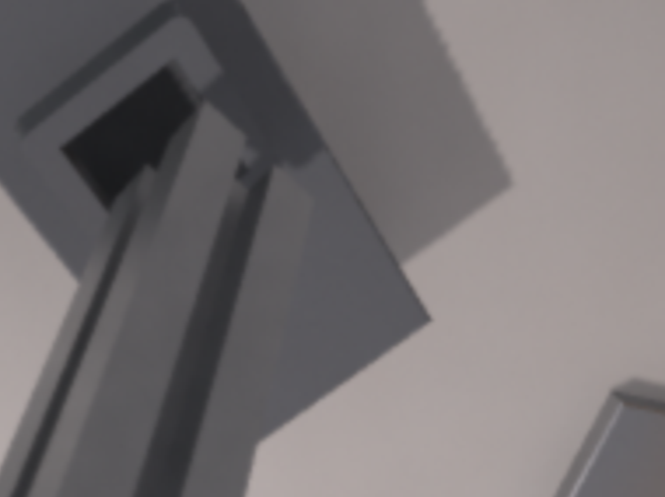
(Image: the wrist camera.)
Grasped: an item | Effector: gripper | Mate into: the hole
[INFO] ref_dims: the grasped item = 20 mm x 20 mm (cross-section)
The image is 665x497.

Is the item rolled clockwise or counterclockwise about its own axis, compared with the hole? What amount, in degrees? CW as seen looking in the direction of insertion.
Counterclockwise, 16.8 degrees

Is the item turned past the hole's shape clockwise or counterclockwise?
counterclockwise

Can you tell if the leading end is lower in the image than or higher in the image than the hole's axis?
Lower

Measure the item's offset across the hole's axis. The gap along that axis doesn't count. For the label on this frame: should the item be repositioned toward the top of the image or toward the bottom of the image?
Top

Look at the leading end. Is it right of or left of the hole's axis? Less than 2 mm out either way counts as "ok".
Right

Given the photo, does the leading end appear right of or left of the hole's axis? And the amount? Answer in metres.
Right, 0.005 m

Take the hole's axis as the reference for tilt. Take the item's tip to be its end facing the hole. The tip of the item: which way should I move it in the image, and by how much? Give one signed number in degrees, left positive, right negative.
23.5°

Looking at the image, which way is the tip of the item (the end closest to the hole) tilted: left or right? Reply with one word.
right

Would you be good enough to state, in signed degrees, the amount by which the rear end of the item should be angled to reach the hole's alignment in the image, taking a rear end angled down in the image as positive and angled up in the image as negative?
-6.7°

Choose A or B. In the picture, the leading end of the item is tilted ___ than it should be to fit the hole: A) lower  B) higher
B
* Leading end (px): (213, 199)
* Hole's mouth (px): (156, 159)
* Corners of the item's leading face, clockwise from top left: (205, 99), (314, 199), (220, 288), (115, 199)
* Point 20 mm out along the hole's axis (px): (188, 211)
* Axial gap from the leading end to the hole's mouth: 0.013 m
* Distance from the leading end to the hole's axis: 0.005 m
